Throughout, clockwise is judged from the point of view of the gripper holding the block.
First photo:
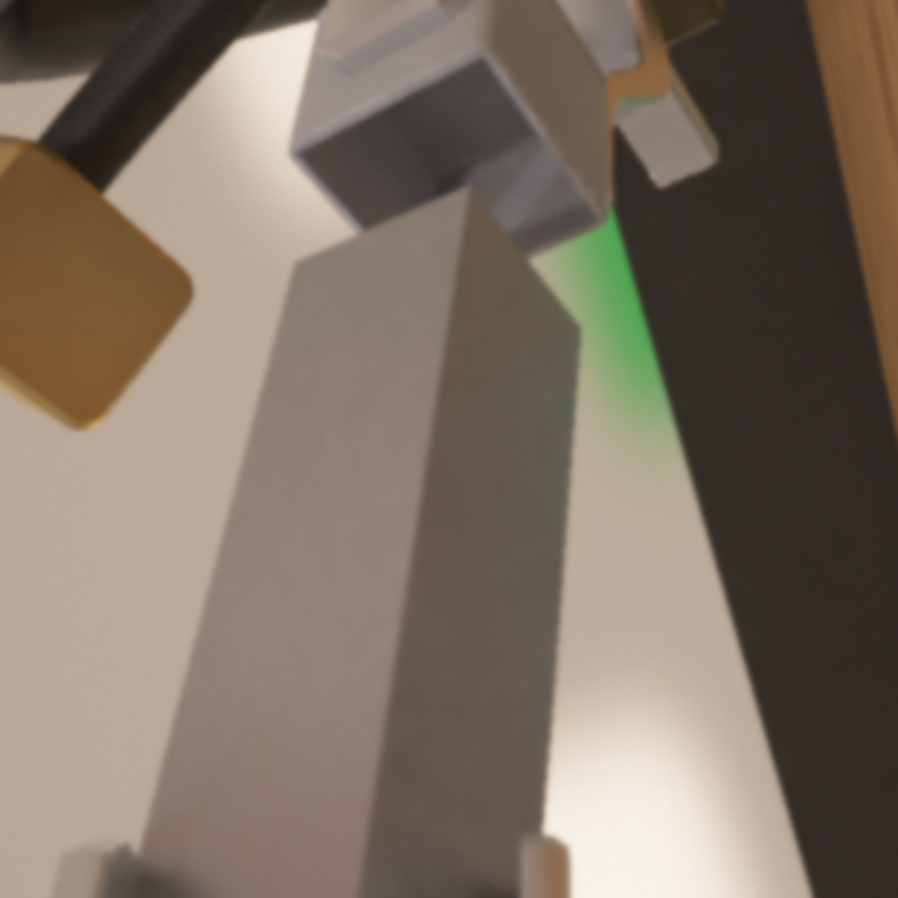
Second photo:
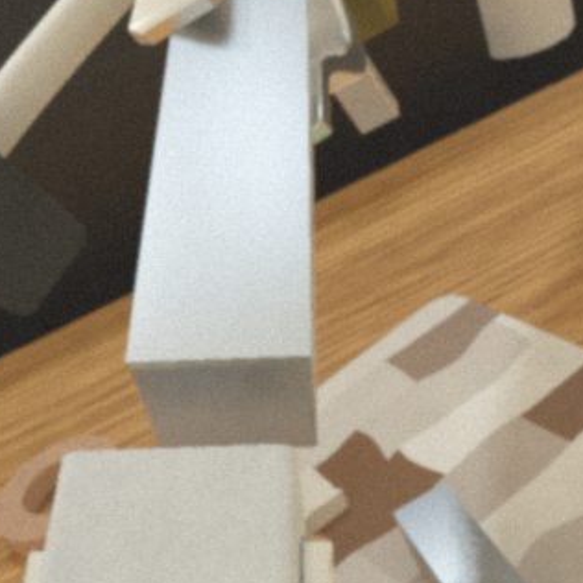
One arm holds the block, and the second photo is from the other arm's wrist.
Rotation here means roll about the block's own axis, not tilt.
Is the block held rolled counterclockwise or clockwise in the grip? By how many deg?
Counterclockwise, 30°
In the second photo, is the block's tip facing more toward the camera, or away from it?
Toward
